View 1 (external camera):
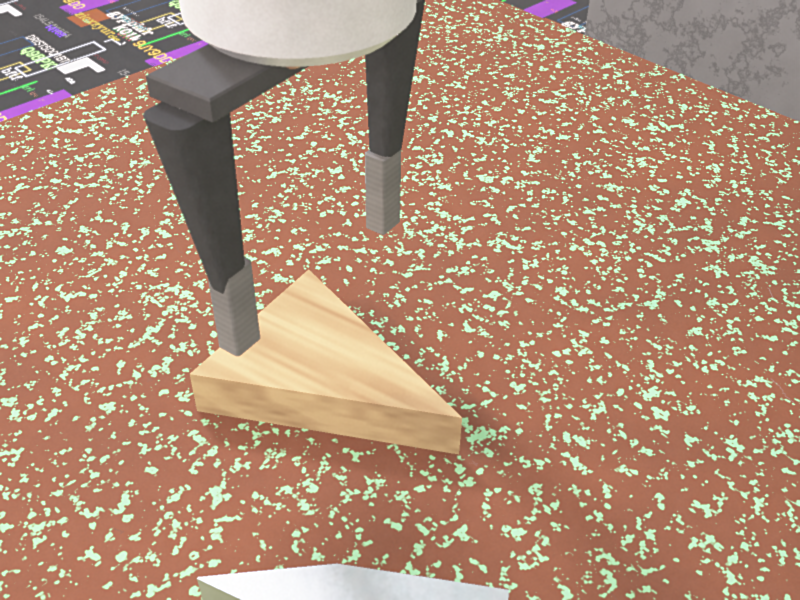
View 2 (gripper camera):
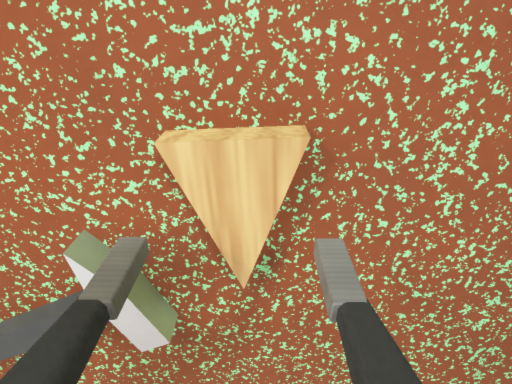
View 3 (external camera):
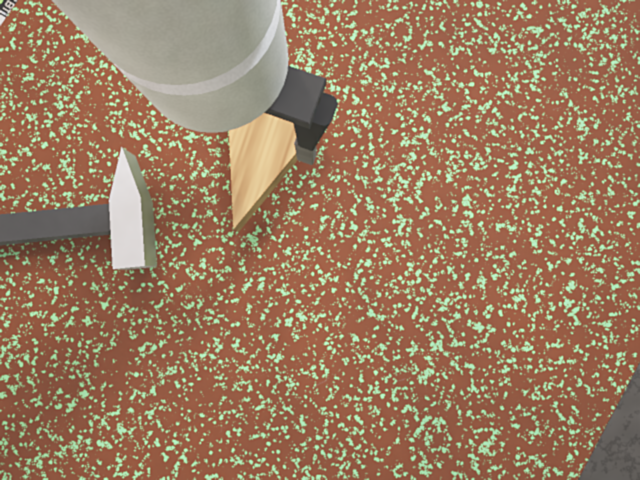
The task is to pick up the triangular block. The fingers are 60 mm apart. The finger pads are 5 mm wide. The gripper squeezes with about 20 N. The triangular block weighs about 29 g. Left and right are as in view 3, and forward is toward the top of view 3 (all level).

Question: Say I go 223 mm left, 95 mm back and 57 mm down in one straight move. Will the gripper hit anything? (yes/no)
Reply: yes
